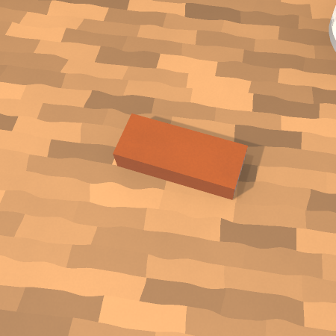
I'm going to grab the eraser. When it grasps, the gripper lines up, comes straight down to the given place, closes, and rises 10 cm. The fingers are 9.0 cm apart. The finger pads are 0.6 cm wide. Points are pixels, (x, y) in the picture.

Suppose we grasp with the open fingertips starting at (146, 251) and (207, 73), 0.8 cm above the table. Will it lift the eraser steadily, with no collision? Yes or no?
Yes
